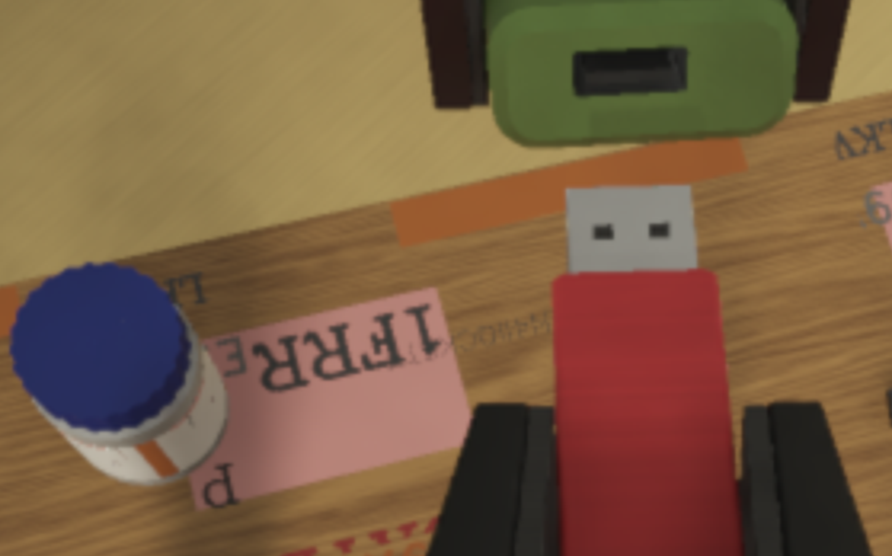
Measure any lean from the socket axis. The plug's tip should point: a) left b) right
a
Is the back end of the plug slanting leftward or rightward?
It slants leftward.
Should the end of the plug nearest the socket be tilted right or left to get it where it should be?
left
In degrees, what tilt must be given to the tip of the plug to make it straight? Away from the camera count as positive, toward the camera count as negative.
+20°
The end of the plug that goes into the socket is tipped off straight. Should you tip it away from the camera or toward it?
away
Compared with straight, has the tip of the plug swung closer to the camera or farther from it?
closer
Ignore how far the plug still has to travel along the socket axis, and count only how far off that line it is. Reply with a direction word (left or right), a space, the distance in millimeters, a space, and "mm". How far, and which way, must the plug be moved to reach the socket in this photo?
right 3 mm
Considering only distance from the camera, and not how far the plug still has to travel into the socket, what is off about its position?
It is too far from the camera
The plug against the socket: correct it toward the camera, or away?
toward the camera
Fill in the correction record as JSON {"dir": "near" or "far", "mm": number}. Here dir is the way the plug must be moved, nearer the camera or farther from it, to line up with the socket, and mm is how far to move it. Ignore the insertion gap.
{"dir": "near", "mm": 2}
